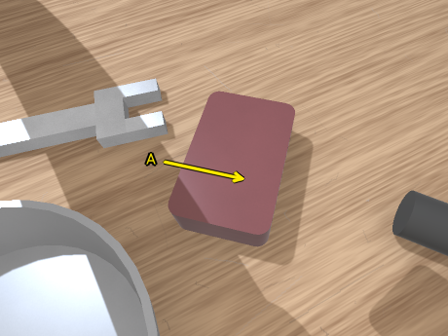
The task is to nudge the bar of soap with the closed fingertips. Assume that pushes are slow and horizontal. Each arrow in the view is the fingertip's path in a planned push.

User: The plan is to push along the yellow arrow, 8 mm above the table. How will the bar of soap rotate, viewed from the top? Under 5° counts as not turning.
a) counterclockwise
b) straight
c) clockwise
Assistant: a
